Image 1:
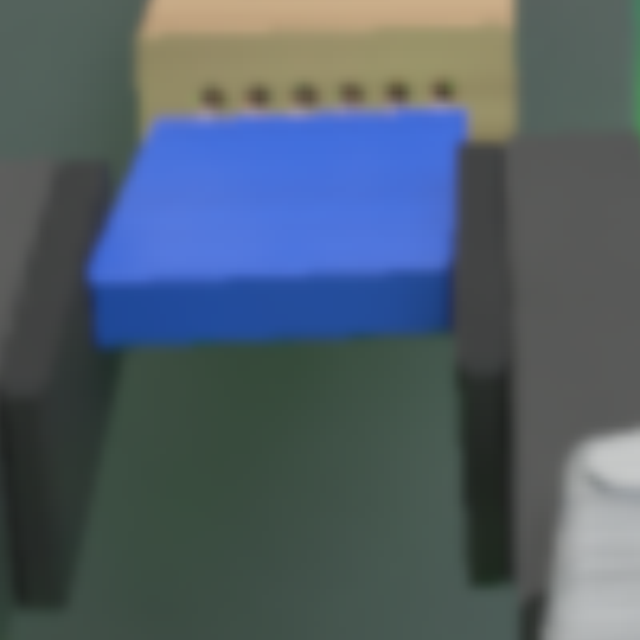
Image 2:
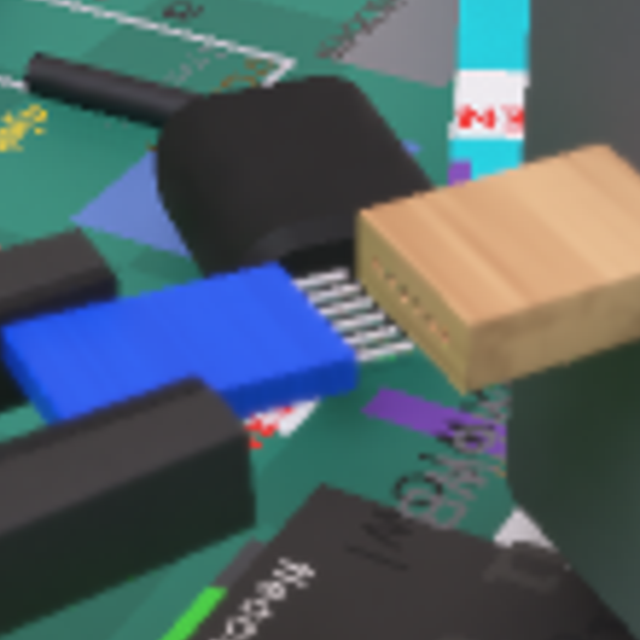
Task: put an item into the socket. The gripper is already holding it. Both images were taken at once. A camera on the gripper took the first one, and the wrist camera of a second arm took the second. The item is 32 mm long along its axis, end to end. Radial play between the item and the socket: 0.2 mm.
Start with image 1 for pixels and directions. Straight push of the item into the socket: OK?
No. Swing the item's tail end 2° farther from the camera, pivoting on its tip. Then guide it straight in.
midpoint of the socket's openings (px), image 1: (327, 97)
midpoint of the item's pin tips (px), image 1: (321, 115)
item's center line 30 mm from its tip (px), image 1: (274, 291)
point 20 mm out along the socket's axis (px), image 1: (306, 220)
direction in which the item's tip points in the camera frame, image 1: [-0.02, -0.22, 0.98]
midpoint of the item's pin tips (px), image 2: (376, 309)
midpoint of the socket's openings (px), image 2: (410, 301)
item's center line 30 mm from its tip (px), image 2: (58, 387)
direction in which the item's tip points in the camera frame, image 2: [0.89, -0.25, 0.39]
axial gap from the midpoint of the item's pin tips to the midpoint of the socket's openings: 3.3 mm
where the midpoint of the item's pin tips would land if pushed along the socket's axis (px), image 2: (409, 300)
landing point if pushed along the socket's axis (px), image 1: (324, 96)
